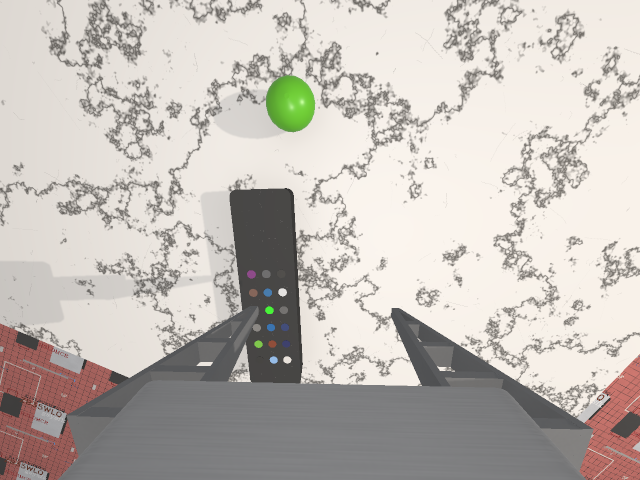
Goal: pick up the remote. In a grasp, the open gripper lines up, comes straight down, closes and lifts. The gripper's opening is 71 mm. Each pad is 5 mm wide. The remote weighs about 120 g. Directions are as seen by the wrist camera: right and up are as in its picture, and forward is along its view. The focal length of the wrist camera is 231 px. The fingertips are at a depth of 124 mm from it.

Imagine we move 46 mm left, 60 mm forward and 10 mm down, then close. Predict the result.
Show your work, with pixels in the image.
Open fingertips: (220, 299) and (309, 300)
Their height above the table: 24 mm
Way in: clear.
Between the pads: nothing. They close 6 mm short of it.
Answer: The fingers miss it, and close on air.
